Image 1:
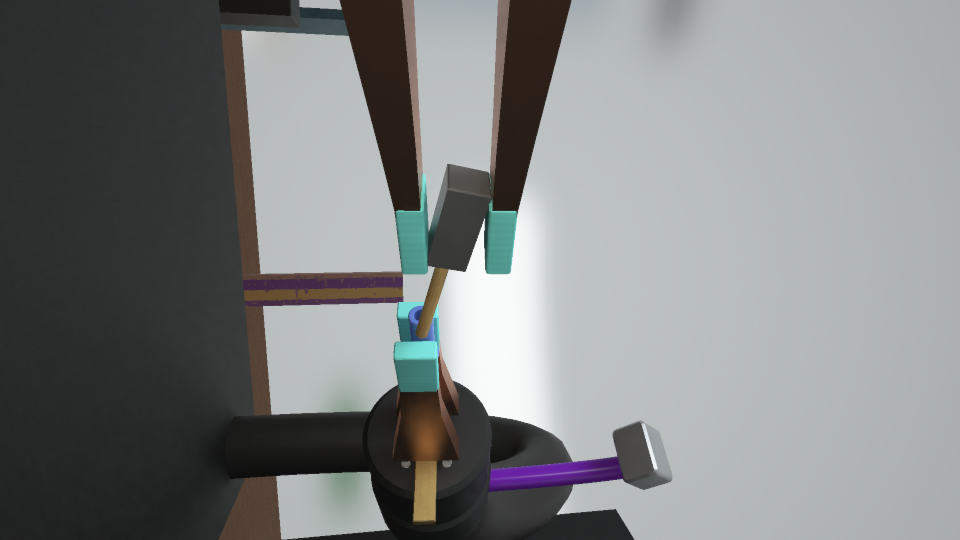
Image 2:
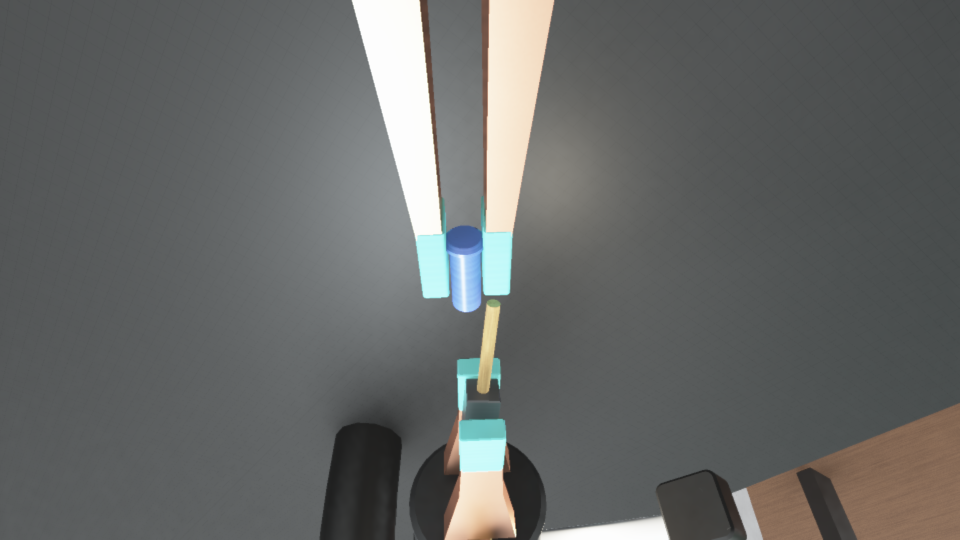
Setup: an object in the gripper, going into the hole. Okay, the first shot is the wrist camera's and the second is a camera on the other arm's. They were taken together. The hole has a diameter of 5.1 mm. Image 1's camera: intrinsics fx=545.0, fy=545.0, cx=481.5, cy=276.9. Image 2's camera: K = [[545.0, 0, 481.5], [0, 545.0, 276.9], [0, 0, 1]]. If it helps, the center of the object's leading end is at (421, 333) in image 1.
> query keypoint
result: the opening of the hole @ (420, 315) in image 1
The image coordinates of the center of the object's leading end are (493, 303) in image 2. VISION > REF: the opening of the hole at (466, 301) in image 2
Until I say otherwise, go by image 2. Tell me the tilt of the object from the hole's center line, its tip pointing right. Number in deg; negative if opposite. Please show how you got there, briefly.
Tip at (493, 303)
50 mm back along its center line: (480, 409)
If it were straight, that would be at (492, 383)
The difference has a component of 12.5 px left
At about 2.58 px/mm, that's 12.5 / 2.58 = 4.8 mm
Its tail end leans asin(4.8 / 50) = 6° that way, so its tip points right
Answer: 6
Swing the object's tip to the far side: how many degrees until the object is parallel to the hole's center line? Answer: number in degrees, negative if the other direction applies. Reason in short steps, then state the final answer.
Tip at (493, 303)
50 mm back along its center line: (480, 409)
If it were straight, that would be at (492, 383)
The difference has a component of 27.6 px to the near side
At about 2.29 px/mm, that's 27.6 / 2.29 = 12.1 mm
Its tail end leans asin(12.1 / 50) = 14° that way, so its tip points to the far side
Answer: -14
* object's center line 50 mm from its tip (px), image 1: (453, 230)
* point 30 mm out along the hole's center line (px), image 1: (415, 263)
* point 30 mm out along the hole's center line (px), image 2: (469, 353)
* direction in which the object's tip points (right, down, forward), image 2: [0.09, -0.83, -0.55]
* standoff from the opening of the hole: 0.7 mm
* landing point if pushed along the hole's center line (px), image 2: (493, 302)
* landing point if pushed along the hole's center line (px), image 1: (421, 334)
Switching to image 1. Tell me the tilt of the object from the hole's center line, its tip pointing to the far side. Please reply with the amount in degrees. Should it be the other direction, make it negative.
-5
